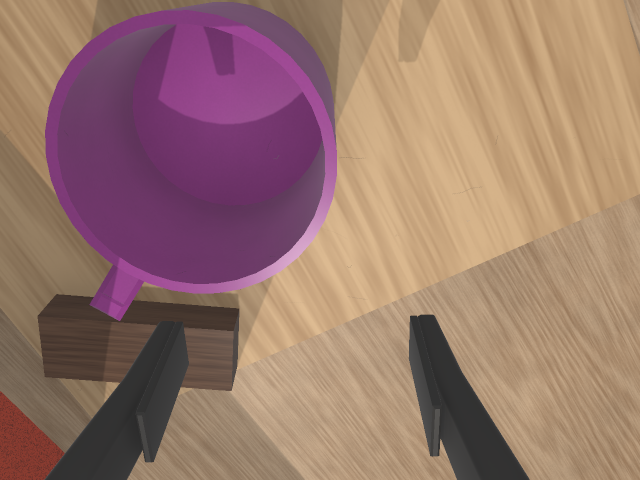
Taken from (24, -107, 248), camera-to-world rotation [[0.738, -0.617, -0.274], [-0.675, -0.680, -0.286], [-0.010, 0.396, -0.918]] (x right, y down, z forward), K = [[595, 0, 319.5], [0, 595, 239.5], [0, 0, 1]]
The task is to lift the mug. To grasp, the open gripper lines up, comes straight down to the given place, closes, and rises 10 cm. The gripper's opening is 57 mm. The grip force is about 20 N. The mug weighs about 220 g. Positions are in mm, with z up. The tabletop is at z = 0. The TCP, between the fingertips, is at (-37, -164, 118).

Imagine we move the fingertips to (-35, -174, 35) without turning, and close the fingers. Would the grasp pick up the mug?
No.

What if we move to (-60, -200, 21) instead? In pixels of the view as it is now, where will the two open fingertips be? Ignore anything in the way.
(260, 298) and (392, 295)

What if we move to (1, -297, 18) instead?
(505, 356) and (631, 353)
